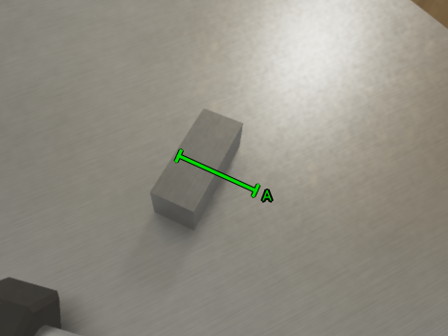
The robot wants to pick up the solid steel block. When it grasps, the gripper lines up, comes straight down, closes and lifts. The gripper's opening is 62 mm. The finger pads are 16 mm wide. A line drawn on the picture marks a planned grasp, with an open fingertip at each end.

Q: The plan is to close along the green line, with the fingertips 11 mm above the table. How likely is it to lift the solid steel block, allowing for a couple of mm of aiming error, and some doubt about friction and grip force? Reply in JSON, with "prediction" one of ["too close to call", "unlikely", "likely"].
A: {"prediction": "likely"}
